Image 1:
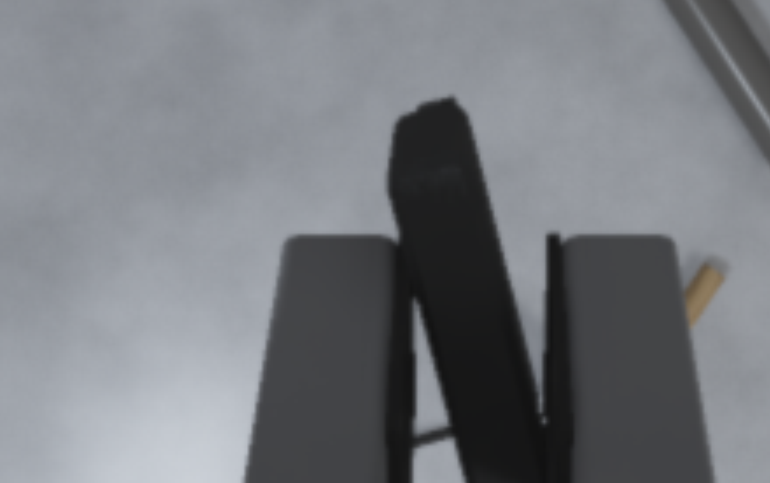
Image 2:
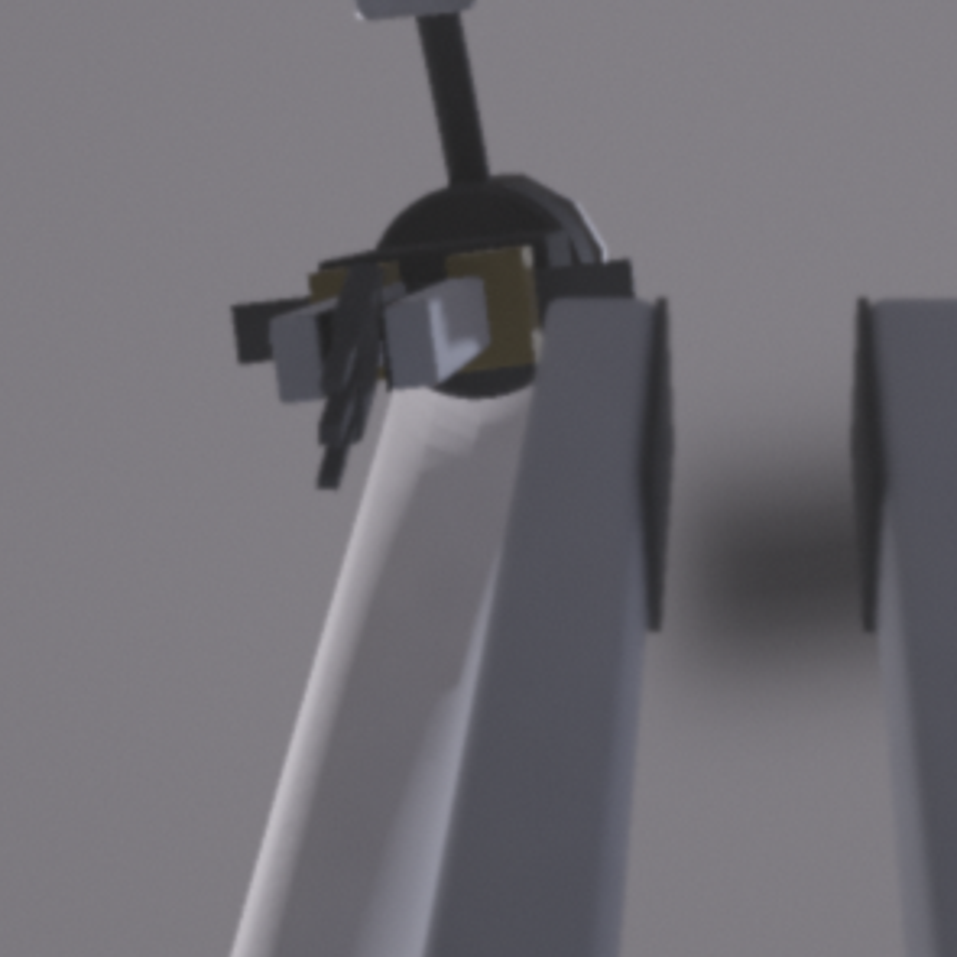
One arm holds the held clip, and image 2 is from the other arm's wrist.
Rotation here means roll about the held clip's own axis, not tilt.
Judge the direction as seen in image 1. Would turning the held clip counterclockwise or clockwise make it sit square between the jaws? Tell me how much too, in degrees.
14° clockwise

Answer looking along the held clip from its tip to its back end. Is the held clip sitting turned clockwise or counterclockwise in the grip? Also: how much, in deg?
14° clockwise
